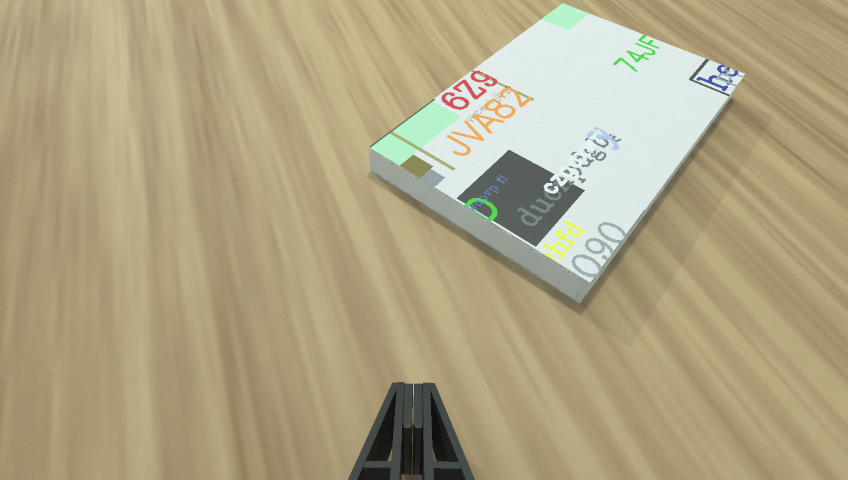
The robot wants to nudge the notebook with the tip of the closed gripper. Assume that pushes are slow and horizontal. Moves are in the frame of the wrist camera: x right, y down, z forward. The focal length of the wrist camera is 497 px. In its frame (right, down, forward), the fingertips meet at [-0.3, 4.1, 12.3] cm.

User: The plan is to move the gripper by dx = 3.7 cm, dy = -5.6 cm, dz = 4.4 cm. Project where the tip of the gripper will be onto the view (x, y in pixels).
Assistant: [526, 196]

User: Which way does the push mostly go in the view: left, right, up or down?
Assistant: up

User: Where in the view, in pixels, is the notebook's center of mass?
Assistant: [569, 119]

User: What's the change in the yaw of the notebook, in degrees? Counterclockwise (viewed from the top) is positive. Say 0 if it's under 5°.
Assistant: 0
